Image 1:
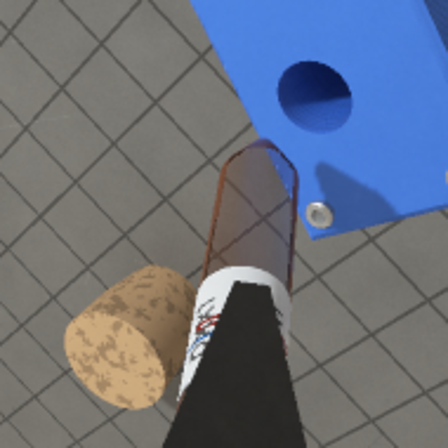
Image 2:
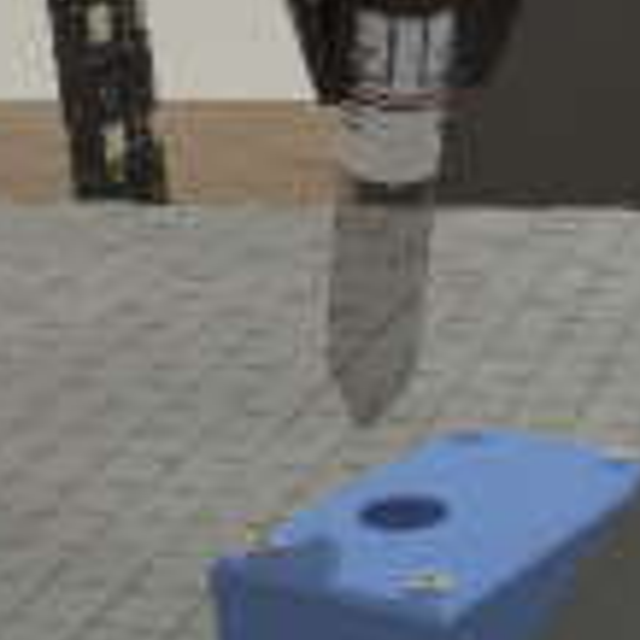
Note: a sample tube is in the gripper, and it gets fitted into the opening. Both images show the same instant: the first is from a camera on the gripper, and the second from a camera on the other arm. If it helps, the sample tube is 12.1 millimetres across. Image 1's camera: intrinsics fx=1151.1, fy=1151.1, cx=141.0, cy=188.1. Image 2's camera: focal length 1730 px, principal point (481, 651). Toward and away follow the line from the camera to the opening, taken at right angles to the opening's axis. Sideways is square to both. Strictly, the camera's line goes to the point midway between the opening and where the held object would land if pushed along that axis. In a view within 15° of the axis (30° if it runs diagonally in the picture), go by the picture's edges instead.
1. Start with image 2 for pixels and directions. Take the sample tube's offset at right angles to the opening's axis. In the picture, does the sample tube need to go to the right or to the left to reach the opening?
It needs to go to the right.

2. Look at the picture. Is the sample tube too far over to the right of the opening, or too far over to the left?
left

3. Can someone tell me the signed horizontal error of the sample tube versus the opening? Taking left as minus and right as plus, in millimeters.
-4.2 mm

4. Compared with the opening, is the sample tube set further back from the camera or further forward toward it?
Further back

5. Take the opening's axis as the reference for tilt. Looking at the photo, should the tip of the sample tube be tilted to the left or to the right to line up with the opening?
To the right.

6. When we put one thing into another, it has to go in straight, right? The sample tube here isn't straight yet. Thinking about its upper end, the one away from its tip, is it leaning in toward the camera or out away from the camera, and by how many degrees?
In toward the camera, 19 degrees.

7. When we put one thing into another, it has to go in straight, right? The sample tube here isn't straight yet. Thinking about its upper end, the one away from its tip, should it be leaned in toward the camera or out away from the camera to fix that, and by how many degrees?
Out away from the camera, 19 degrees.
